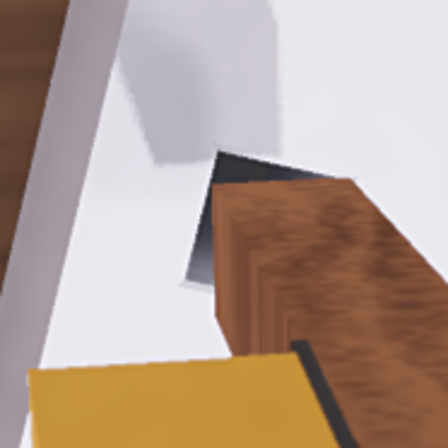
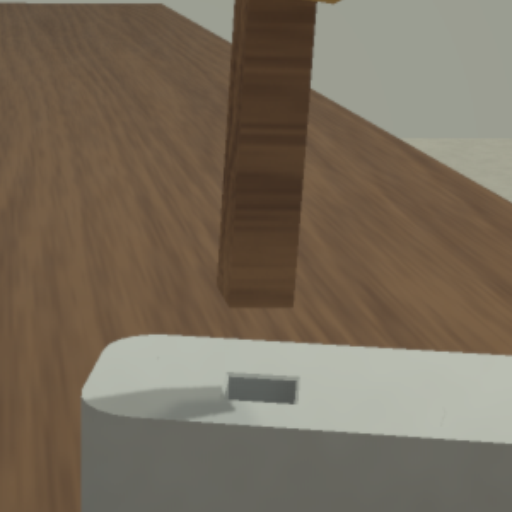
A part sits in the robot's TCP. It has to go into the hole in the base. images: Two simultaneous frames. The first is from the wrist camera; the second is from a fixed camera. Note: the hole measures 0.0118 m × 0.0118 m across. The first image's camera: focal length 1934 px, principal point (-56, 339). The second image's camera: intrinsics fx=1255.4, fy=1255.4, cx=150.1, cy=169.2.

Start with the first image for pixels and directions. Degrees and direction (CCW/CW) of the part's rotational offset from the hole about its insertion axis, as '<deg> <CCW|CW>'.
16 CCW
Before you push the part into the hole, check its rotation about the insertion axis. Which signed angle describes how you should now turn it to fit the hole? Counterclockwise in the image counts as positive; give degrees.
-16°
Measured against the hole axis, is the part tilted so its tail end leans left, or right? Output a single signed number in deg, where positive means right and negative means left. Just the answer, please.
-2
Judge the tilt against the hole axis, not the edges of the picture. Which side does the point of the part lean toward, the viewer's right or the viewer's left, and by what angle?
The viewer's right, 2°
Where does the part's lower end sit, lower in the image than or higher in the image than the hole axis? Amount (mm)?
Higher, 2 mm
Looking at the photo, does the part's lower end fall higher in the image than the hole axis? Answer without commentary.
Yes
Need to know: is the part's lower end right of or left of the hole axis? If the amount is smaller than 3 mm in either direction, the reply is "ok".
ok
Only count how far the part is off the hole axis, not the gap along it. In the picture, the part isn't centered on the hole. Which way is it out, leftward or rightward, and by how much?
Leftward, 2 mm
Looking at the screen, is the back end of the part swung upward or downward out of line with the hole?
downward
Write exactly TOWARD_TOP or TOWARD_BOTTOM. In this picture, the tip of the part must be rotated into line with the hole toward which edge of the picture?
TOWARD_BOTTOM
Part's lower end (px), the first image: (281, 247)
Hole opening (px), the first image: (266, 231)
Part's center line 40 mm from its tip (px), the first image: (379, 401)
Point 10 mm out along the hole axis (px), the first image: (286, 254)
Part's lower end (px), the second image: (254, 297)
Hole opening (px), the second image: (260, 387)
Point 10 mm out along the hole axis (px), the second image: (262, 332)
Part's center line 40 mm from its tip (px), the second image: (270, 59)
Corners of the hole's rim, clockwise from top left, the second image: (229, 373), (296, 377), (294, 403), (223, 398)
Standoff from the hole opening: 17 mm
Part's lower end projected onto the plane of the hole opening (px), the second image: (251, 391)
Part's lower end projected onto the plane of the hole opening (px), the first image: (247, 209)
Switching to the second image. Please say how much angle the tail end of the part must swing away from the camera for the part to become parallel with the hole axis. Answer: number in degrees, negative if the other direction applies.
1
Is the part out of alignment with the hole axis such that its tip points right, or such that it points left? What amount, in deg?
Left, 2°
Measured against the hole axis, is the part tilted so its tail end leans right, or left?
Right
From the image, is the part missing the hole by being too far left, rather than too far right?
Yes
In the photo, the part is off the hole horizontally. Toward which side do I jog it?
The right side
